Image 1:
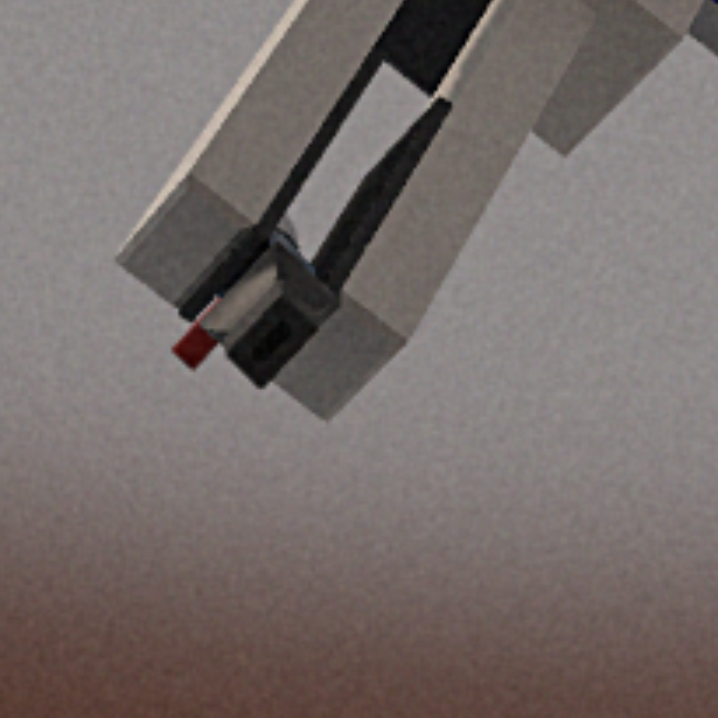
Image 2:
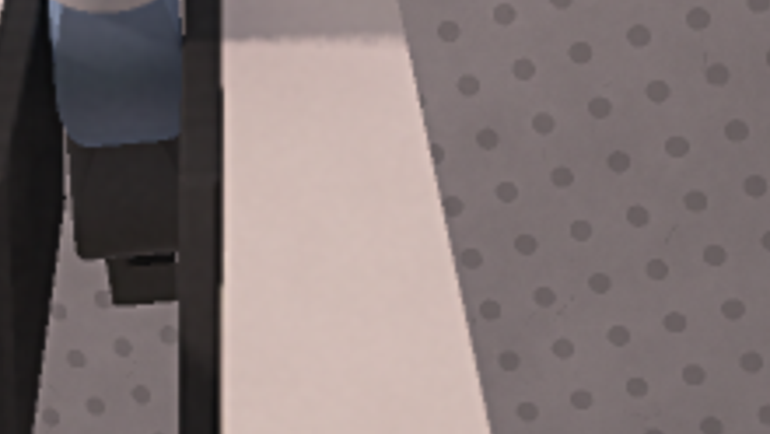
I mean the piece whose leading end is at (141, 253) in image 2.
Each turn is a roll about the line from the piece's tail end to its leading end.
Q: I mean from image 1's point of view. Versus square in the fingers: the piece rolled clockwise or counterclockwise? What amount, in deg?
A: 6° clockwise
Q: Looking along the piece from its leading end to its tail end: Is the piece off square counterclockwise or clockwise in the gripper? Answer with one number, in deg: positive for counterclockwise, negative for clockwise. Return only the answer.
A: -6
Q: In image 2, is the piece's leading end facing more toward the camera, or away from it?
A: Away
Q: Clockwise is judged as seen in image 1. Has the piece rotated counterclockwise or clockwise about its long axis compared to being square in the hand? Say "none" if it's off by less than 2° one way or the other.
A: Clockwise
